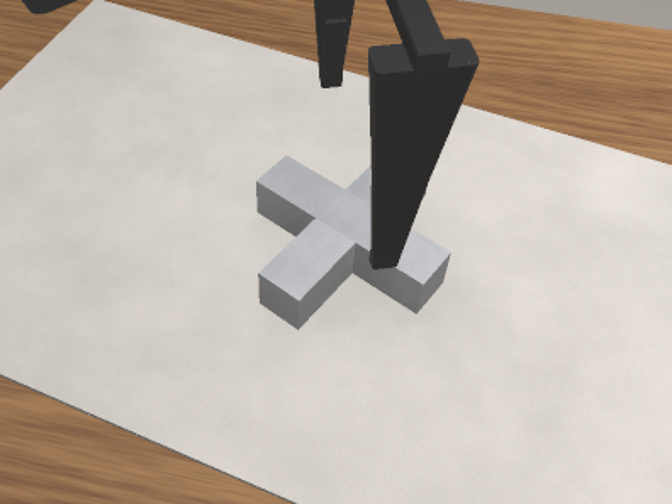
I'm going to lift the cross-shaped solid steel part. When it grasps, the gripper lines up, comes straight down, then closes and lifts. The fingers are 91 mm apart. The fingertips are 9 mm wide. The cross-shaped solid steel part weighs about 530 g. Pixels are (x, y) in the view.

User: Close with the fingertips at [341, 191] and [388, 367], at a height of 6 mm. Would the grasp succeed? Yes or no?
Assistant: Yes
